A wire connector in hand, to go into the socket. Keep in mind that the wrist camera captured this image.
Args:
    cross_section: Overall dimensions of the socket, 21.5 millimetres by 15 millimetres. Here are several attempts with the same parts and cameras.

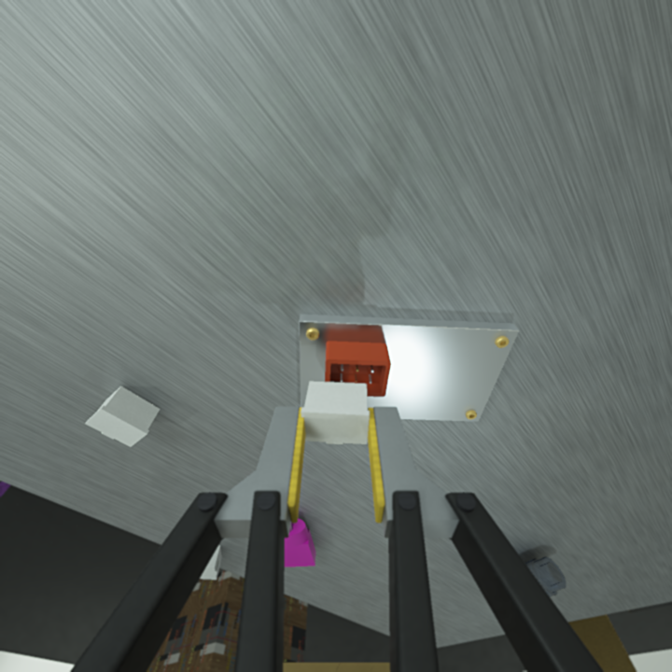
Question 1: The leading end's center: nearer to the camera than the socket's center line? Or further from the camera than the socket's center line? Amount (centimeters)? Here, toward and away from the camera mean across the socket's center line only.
further, 0.09 cm
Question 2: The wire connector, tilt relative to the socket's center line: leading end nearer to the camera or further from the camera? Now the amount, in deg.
0 degrees
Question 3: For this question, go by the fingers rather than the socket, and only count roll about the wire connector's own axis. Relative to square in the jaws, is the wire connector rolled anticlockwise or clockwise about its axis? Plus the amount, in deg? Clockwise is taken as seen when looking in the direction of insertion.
0 degrees
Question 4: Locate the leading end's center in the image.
[337, 396]

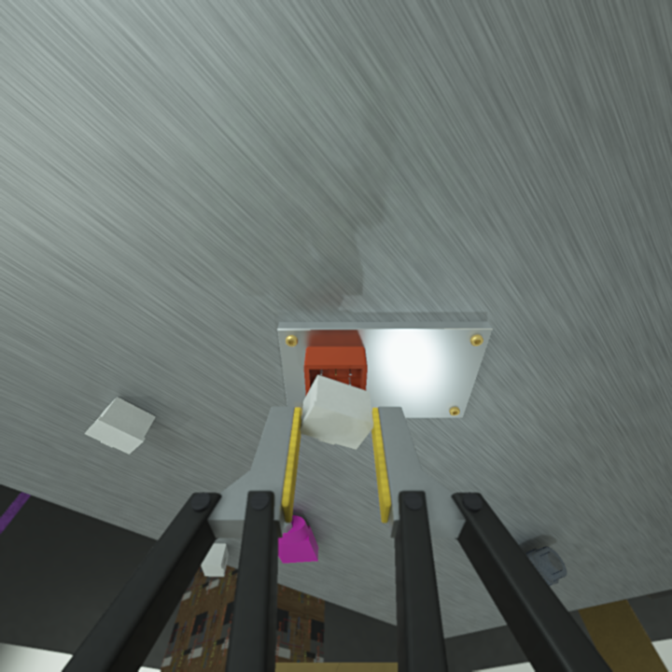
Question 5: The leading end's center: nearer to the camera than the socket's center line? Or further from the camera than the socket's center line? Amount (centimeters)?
nearer, 0.33 cm
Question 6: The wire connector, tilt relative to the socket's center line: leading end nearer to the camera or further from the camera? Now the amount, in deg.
further, 1 degree
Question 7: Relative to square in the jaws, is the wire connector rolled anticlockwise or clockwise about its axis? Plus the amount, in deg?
clockwise, 24 degrees
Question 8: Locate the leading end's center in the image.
[336, 396]

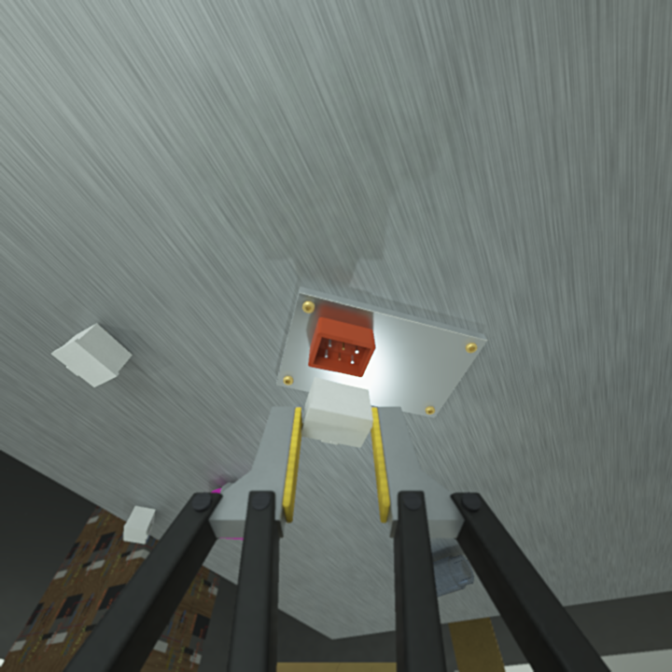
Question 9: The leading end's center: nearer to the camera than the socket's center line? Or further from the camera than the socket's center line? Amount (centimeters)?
further, 0.27 cm
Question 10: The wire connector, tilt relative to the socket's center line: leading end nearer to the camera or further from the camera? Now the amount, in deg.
0 degrees
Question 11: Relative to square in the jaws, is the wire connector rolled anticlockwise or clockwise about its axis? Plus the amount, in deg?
clockwise, 17 degrees
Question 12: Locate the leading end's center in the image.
[336, 396]

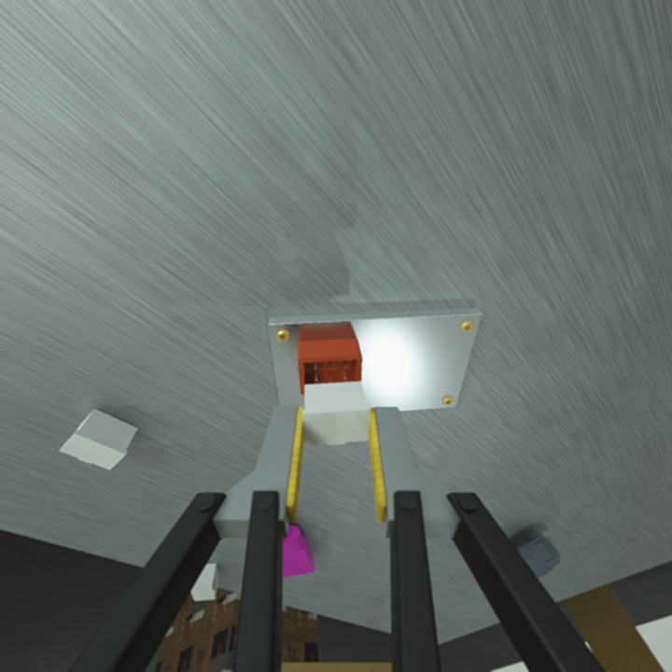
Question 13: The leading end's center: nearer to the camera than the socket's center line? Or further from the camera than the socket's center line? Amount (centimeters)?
further, 0.19 cm
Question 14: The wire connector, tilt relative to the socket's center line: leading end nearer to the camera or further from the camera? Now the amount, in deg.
further, 3 degrees
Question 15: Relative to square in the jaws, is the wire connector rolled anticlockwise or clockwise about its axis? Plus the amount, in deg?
0 degrees
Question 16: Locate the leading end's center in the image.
[333, 397]
